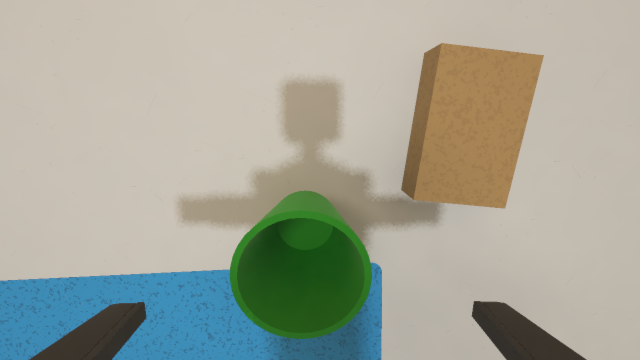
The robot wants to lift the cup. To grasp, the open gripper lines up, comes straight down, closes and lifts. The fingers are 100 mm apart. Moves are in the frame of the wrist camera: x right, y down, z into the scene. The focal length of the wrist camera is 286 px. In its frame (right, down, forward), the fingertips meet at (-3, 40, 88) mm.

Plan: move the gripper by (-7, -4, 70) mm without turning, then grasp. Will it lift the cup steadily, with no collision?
Yes.
